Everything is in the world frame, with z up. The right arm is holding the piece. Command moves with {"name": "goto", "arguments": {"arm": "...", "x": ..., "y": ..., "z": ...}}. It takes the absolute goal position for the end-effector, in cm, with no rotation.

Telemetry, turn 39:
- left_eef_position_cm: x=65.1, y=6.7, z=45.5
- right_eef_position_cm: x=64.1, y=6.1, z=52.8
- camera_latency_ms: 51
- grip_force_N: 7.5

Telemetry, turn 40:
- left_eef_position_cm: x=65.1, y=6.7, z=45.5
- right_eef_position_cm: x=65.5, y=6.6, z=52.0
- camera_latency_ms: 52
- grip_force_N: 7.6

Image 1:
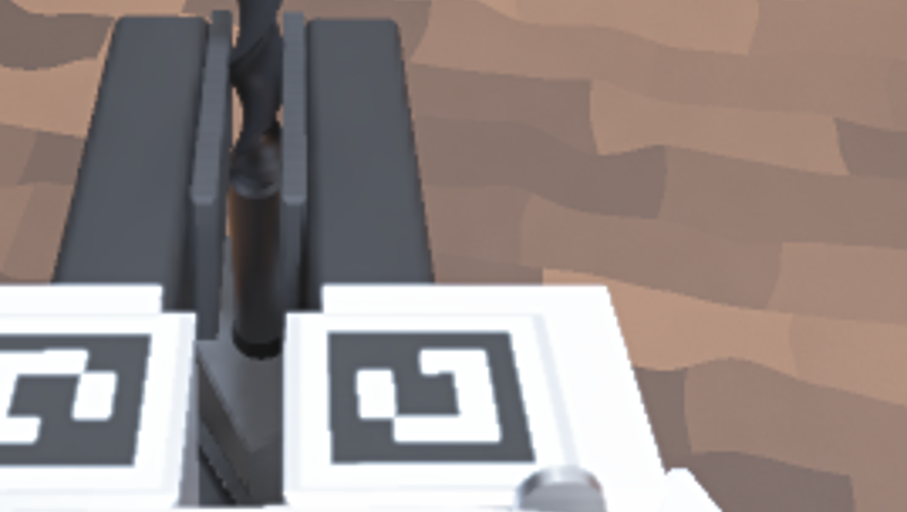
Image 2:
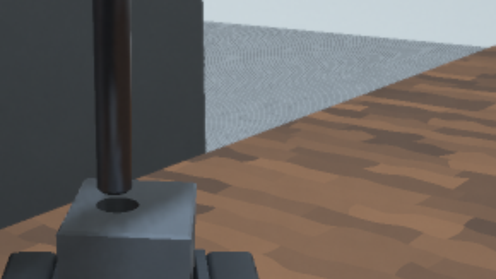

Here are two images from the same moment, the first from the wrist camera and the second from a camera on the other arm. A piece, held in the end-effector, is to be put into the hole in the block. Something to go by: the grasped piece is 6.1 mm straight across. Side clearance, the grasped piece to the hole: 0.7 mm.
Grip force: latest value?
7.6 N
